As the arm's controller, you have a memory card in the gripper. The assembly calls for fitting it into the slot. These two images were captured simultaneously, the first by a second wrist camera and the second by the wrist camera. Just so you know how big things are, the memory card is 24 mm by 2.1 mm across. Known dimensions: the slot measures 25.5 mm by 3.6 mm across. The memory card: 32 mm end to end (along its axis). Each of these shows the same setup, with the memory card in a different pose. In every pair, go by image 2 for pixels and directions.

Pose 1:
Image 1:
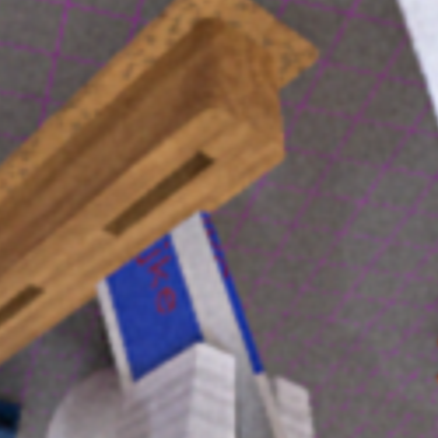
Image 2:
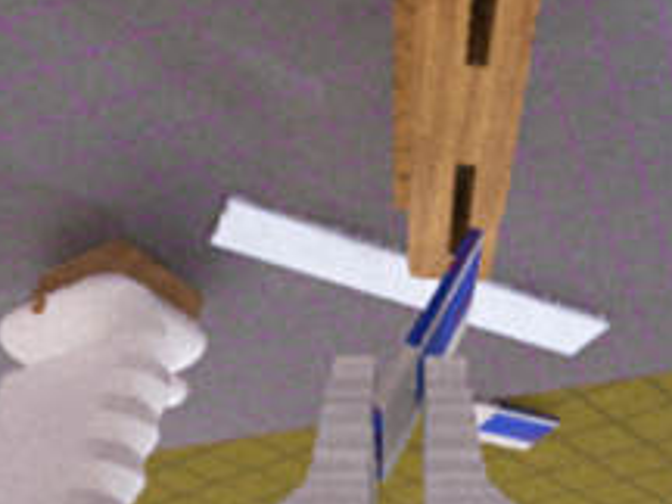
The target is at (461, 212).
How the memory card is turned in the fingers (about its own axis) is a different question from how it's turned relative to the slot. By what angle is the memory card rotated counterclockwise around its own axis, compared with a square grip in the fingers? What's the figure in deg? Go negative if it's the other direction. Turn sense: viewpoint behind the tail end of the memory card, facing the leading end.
-2.0

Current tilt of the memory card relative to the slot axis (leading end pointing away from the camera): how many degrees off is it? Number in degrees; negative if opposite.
2.8
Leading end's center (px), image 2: (472, 273)
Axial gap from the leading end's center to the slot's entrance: 11.7 mm

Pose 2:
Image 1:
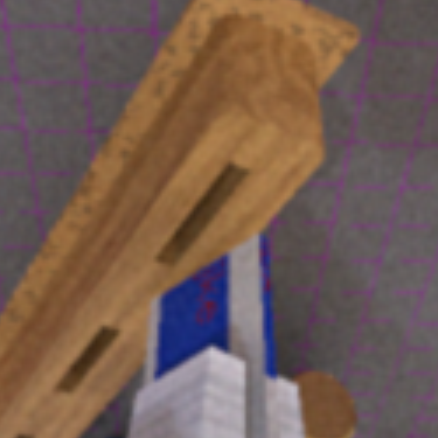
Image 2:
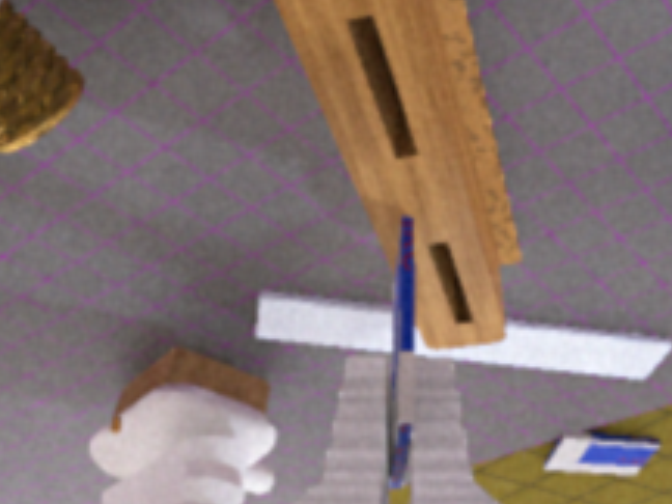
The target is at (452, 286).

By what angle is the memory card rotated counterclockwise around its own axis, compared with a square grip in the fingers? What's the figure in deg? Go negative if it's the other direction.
-4.8

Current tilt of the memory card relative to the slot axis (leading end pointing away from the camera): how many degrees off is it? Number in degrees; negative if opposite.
-2.0
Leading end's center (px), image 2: (402, 259)
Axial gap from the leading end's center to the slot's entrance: 0.6 mm

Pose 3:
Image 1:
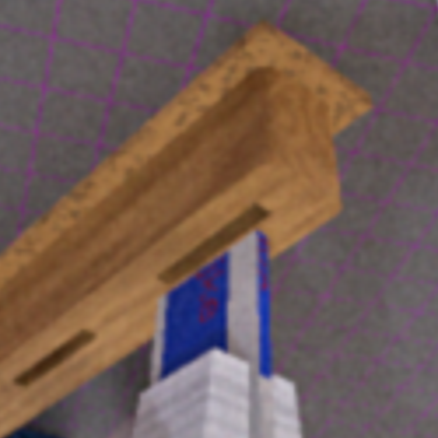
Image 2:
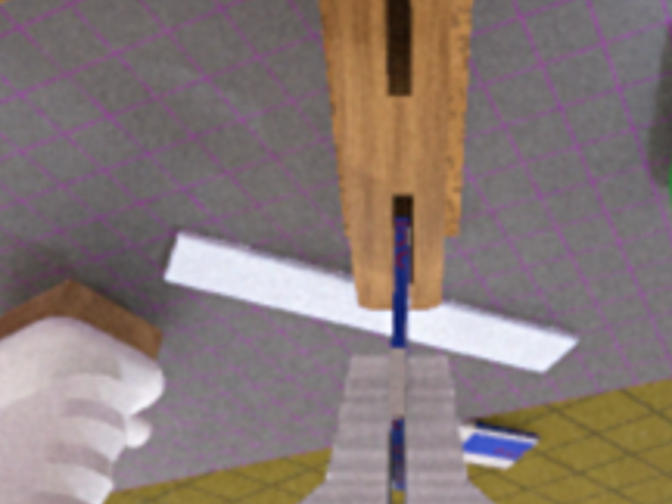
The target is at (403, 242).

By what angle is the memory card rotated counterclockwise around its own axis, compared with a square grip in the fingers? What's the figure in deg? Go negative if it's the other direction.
0.0

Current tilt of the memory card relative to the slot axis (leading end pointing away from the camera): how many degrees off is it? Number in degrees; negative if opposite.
0.0
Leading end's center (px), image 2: (403, 261)
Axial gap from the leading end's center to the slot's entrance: 4.0 mm

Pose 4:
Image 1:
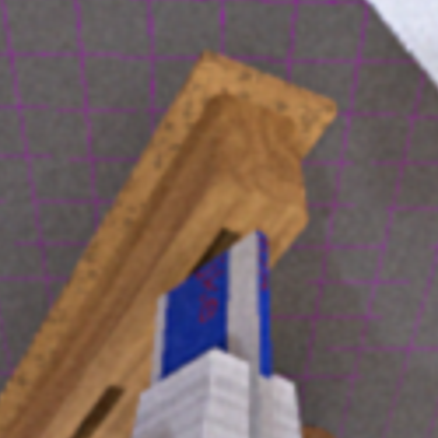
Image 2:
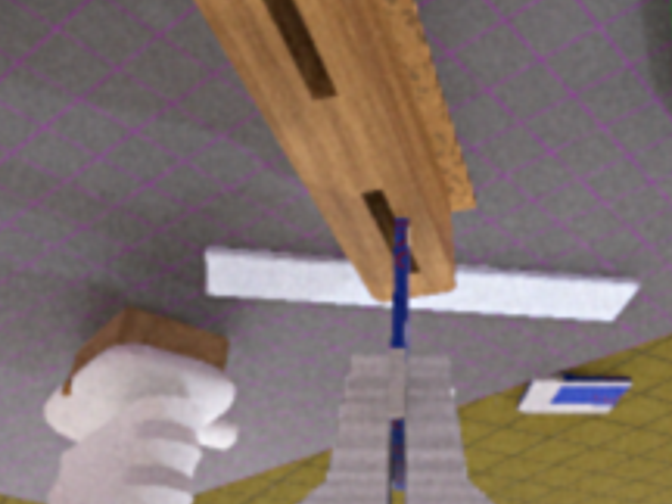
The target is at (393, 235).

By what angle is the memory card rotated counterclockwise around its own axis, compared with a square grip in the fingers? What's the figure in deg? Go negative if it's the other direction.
0.0

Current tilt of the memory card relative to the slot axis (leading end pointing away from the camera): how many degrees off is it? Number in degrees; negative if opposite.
4.2
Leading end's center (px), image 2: (403, 261)
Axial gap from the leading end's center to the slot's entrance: 1.8 mm

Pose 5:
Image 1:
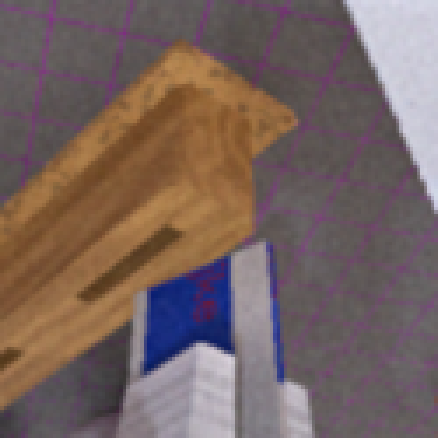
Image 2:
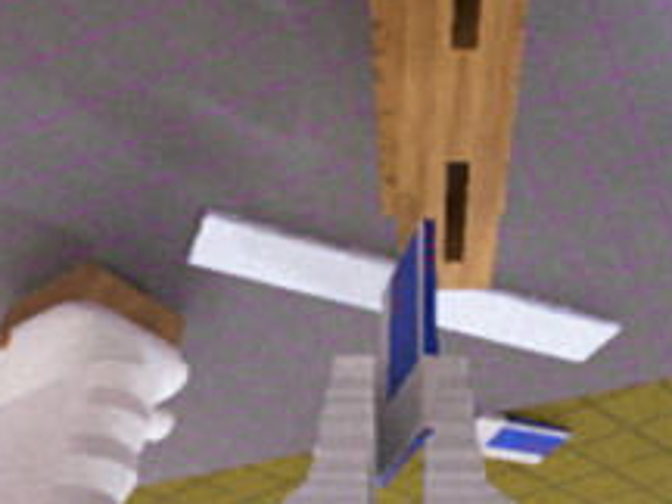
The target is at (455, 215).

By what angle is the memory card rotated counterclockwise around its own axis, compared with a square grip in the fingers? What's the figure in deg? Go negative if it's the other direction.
-18.1

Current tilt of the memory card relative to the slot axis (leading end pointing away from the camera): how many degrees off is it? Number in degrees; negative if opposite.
-3.1
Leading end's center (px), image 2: (406, 258)
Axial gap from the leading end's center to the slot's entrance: 1.7 mm

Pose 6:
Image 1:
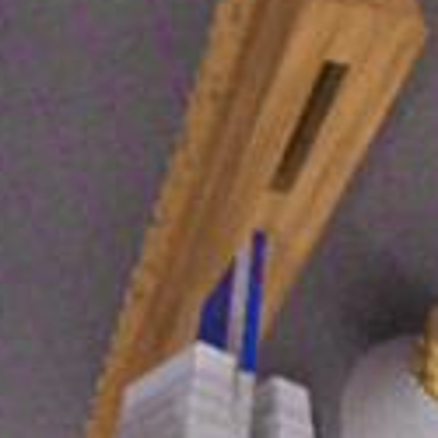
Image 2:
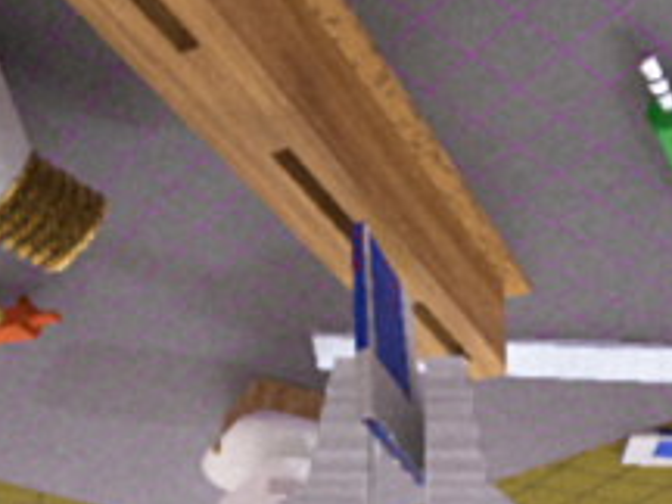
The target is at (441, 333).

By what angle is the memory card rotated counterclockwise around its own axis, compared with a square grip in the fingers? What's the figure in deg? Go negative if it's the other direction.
18.6

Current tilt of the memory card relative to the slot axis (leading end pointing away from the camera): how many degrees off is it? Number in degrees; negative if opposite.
4.4
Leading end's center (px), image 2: (383, 263)
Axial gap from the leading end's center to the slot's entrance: 2.7 mm
